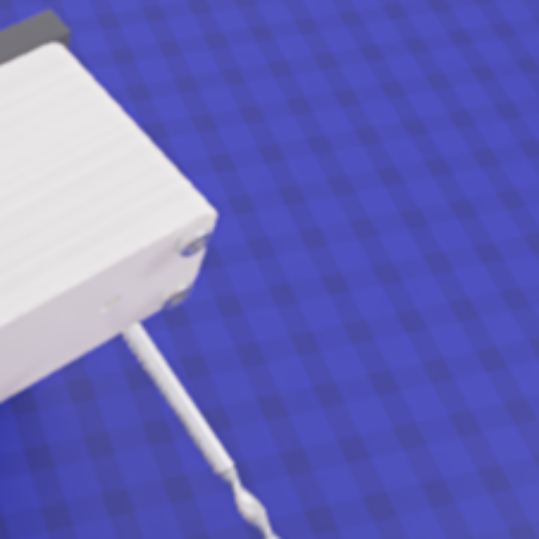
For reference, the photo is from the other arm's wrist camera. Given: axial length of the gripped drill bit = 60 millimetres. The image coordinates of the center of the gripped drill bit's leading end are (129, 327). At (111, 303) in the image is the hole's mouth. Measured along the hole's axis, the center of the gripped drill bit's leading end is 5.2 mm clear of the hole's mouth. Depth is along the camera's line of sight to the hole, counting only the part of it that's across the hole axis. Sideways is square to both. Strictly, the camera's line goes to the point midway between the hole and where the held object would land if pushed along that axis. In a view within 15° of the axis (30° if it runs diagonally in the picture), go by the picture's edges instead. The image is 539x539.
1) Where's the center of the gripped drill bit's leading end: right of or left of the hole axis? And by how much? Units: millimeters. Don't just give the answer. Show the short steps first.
Leading end at (129, 327), hole at (111, 303)
Gap along the axis ≈ 5.2 mm
Pushed straight in, it lands at (110, 303)
Its miss has a component of 0.9 px left
Scale that way ≈ 6.14 px/mm
Offset = 0.9 / 6.14 = 0.1 mm
Answer: 0.1 mm left

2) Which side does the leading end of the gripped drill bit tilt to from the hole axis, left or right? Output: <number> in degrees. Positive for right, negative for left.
6

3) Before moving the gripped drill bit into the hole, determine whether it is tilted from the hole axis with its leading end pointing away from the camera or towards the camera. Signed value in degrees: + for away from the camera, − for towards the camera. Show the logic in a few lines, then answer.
If it were straight, the gripped drill bit would be seen about 71° from end-on
It's seen about 84° from end-on
Its rear end leans 84 - 71 = 13° away from the camera, so its leading end points towards the camera
Answer: -13

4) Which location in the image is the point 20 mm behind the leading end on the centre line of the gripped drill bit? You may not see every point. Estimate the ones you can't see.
(199, 433)

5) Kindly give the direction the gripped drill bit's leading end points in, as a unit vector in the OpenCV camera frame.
[-0.52, -0.82, 0.23]

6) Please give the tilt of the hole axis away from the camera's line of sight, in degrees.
69

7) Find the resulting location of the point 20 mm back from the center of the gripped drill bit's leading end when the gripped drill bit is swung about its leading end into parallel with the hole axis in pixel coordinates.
(208, 423)
